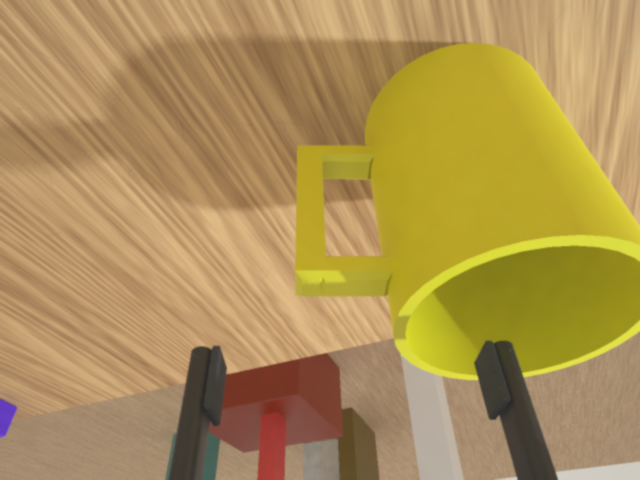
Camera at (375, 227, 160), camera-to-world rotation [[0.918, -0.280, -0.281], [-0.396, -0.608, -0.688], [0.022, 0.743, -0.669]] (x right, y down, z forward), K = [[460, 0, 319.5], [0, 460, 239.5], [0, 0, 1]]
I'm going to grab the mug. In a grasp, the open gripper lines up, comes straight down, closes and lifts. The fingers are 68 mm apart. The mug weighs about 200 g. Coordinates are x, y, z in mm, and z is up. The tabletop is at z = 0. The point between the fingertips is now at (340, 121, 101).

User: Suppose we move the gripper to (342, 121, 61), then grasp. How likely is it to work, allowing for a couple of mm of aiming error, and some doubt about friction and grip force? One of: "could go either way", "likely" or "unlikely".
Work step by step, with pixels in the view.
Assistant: Open fingertips: (245, 242) and (455, 238)
Their height above the table: 61 mm
Way in: clear.
The fingers overlap it by 32 mm from their tips.
Width at the pads: 31 mm
Once gripped, the pads press on it about 5° from head-on.
Weight: about 200 g
Center of mass: (458, 195), 40 mm horizontally from the middle of where it's gripped
The pads can hold that.
Answer: likely

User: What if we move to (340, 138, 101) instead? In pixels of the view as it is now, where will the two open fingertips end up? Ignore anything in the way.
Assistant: (186, 325) and (467, 320)

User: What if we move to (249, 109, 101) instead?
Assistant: (13, 430) and (214, 425)

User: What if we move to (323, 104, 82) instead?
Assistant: (215, 336) and (421, 332)

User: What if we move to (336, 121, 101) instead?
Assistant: (210, 360) and (463, 355)

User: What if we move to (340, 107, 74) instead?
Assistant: (257, 300) and (465, 296)

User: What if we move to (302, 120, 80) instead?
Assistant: (131, 324) and (343, 320)
